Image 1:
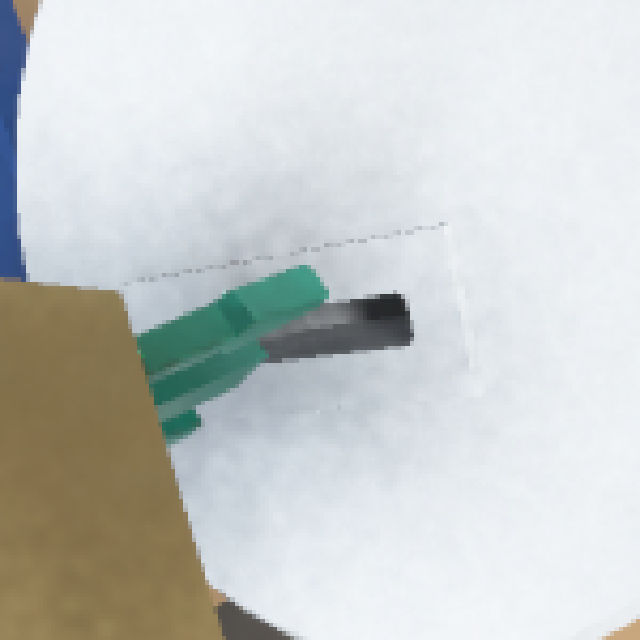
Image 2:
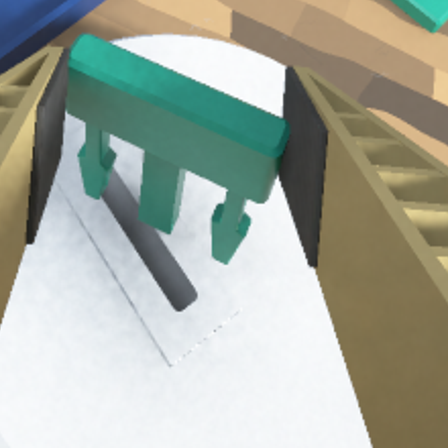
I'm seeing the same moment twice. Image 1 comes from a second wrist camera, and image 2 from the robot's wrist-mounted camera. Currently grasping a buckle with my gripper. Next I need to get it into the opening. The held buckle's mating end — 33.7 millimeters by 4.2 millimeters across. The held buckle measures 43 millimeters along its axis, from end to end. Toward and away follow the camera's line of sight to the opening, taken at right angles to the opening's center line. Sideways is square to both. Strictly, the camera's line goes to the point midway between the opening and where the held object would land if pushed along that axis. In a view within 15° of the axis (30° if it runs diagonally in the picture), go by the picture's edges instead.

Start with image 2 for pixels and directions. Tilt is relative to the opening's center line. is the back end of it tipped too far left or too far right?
left

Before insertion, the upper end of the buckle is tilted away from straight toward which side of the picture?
Left

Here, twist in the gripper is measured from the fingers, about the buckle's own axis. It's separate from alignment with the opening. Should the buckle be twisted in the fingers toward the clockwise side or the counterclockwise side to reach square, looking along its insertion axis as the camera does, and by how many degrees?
the counterclockwise side, 22 degrees

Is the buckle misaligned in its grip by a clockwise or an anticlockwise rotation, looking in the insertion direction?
Clockwise

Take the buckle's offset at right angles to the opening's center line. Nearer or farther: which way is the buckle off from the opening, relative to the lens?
Nearer

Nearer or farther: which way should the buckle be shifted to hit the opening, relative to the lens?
Farther

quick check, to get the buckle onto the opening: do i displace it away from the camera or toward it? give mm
away from the camera, 2.2 mm

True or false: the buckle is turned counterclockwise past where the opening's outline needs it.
True

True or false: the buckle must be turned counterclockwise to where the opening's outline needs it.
False

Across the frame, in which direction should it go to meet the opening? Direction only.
left

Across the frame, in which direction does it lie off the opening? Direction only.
right

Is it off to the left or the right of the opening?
right
